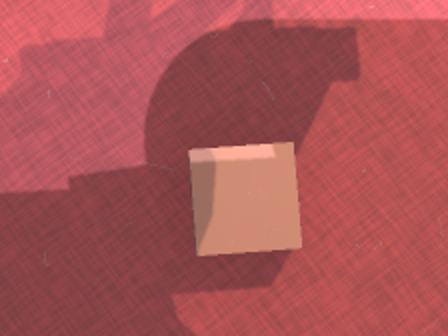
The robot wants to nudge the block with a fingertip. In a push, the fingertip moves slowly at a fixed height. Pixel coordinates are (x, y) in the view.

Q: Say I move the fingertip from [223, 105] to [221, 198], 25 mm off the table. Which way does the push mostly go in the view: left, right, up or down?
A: down

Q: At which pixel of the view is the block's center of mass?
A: [242, 201]

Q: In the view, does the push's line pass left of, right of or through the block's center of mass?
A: Left of it

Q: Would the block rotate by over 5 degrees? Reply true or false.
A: true
